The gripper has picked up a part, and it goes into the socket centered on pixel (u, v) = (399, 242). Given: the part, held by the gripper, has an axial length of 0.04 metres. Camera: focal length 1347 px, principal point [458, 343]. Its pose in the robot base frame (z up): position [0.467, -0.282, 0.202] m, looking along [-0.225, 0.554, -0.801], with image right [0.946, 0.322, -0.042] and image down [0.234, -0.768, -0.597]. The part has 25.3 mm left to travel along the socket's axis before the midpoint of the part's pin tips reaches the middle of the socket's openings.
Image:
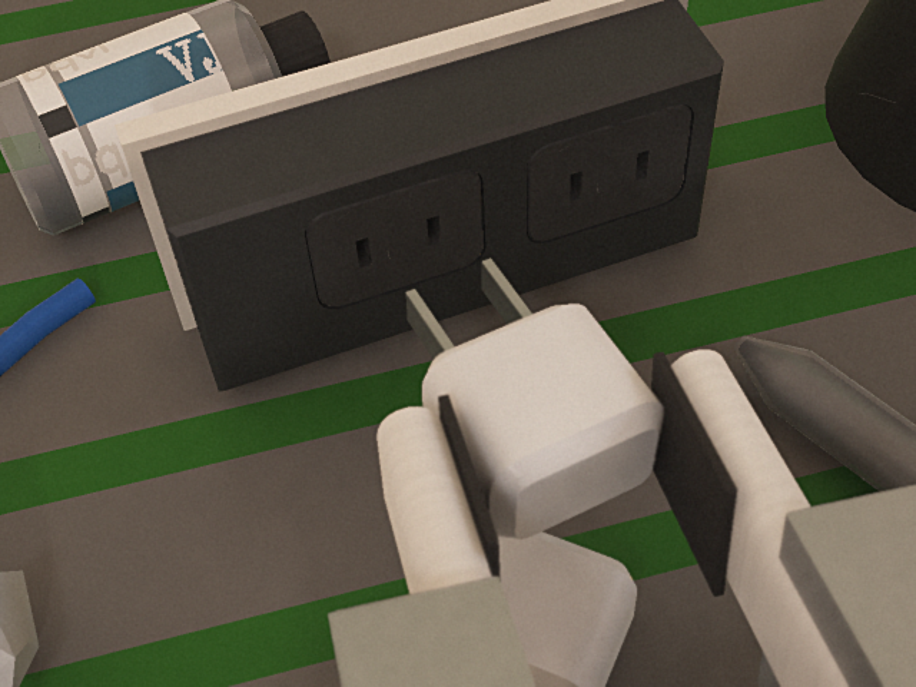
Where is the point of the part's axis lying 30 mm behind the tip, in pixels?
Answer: [549, 431]
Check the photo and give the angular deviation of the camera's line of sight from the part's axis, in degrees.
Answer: 54°
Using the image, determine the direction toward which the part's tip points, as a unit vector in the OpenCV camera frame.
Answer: [-0.47, -0.68, 0.56]
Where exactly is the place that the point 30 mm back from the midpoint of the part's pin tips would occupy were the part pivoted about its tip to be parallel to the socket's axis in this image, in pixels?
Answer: [524, 444]
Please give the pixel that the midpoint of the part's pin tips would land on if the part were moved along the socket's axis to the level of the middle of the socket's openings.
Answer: [392, 174]
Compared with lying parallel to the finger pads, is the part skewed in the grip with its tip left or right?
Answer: left
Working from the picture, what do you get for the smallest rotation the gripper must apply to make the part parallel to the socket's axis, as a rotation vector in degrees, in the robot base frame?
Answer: [1, 1, -7]
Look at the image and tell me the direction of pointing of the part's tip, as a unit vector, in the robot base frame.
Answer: [-0.73, 0.68, -0.02]
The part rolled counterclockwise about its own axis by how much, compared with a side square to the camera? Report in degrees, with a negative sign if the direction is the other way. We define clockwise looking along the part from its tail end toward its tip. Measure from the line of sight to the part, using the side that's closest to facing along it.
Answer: -21
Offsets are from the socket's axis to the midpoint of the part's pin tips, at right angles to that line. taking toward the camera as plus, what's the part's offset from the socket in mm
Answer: +15.9 mm
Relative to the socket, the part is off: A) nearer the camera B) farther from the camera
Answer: A
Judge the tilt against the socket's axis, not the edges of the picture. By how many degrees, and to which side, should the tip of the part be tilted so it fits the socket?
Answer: 7° to the right
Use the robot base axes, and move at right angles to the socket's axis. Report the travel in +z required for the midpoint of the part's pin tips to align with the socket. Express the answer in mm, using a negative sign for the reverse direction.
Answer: -16.4
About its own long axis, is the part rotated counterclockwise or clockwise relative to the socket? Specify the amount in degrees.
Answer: clockwise, 3°
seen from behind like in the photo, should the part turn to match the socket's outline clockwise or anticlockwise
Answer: anticlockwise
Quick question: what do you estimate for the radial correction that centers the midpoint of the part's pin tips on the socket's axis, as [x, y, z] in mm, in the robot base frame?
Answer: [-0.2, -0.2, -16.4]
